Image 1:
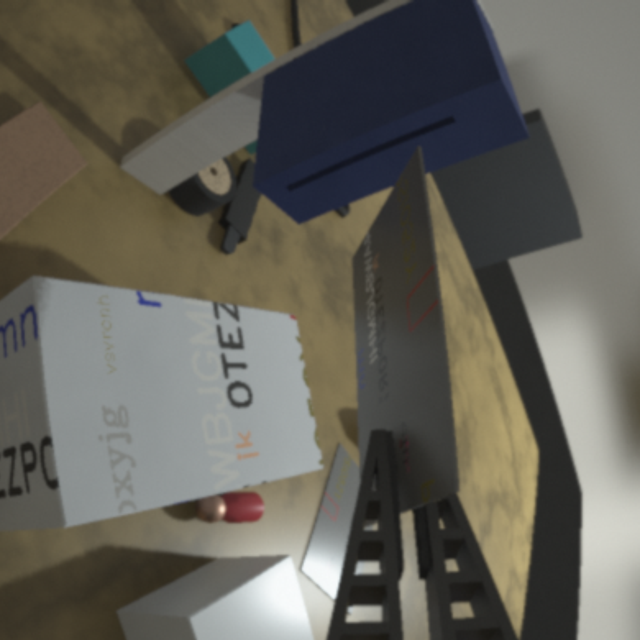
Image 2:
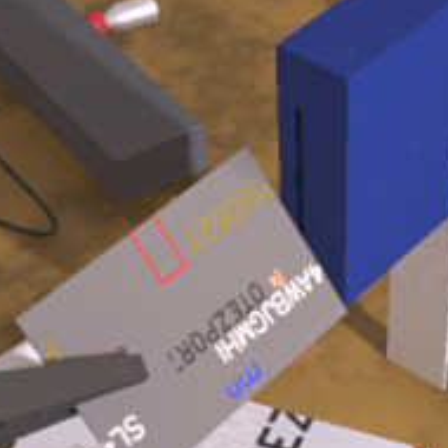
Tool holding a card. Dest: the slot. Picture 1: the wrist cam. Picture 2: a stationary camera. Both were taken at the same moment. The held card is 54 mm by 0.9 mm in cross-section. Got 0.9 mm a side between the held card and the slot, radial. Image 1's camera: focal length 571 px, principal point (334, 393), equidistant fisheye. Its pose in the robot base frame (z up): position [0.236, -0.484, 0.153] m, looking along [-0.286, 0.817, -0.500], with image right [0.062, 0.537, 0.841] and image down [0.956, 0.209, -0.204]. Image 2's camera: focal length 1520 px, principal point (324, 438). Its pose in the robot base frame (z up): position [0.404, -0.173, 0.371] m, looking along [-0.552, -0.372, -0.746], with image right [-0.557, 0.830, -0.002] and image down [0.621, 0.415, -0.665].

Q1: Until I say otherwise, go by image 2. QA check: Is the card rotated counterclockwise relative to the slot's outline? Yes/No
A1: Yes
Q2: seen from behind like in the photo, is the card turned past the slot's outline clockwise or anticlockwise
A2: anticlockwise
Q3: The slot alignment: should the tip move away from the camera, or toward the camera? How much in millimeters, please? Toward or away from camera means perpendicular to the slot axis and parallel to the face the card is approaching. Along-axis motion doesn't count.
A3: Away, 5 mm
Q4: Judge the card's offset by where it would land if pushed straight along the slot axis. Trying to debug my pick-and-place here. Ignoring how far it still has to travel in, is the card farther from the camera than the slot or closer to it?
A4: Closer
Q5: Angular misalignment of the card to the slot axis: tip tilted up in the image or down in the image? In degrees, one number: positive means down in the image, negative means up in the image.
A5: 0
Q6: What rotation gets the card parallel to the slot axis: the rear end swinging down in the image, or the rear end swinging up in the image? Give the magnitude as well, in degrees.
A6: 0°
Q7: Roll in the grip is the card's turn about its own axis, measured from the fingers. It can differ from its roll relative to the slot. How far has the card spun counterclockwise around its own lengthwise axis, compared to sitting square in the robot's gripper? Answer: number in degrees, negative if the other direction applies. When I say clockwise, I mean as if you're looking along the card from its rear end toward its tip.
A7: -15
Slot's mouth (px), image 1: (365, 154)
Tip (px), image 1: (382, 208)
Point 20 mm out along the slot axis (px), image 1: (369, 206)
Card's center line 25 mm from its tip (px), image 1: (388, 281)
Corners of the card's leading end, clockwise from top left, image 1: (415, 149), (418, 149), (355, 255), (353, 255)
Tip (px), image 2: (297, 230)
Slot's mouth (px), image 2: (299, 189)
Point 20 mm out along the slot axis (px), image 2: (253, 225)
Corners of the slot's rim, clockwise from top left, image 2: (294, 106), (301, 109), (304, 265), (297, 261)
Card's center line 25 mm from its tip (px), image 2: (238, 278)
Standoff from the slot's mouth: 13 mm
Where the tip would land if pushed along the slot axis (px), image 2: (327, 206)
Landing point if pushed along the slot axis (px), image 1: (379, 175)
